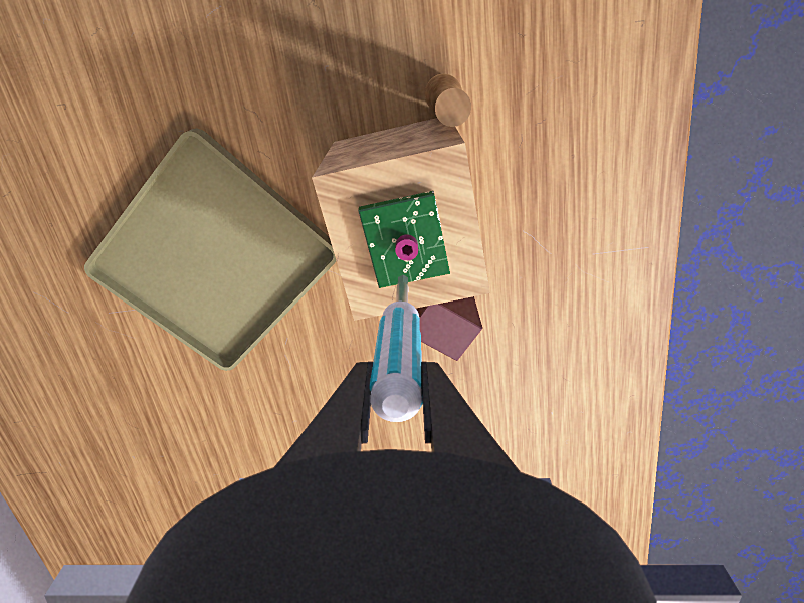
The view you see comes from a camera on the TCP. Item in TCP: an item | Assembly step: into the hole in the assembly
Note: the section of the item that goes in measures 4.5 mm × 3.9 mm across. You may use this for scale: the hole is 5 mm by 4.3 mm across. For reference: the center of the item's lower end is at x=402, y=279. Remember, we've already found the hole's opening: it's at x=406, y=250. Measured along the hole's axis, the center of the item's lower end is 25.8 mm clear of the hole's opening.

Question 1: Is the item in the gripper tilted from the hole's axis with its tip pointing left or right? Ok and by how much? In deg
right, 1°

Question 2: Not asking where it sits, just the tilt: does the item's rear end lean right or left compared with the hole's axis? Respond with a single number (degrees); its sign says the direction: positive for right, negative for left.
-1

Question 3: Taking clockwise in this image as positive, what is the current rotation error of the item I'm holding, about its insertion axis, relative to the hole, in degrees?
+15°

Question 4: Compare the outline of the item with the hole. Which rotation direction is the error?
Clockwise

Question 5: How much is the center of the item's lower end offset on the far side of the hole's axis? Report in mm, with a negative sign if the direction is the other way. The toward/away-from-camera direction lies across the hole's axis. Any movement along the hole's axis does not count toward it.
2.7

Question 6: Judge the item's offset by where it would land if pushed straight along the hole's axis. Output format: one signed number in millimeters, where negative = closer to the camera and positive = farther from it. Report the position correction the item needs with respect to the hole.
-2.7

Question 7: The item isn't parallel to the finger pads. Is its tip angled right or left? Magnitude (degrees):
right, 1°

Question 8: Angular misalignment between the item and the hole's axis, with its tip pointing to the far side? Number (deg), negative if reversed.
6

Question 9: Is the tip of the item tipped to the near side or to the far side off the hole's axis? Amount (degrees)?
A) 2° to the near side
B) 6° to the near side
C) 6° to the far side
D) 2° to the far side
C

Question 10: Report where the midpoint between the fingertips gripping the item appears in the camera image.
x=397, y=367

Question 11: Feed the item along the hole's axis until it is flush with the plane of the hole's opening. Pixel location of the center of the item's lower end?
x=402, y=256
